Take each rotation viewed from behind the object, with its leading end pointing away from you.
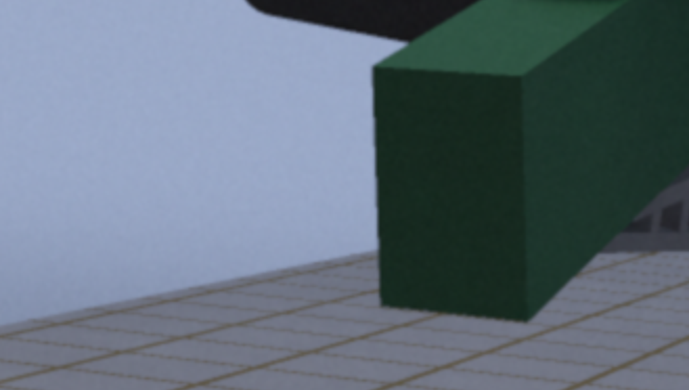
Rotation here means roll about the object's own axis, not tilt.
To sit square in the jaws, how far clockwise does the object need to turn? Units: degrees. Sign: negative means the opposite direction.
-9
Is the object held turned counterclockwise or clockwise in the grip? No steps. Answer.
Clockwise
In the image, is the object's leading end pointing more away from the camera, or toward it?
Toward
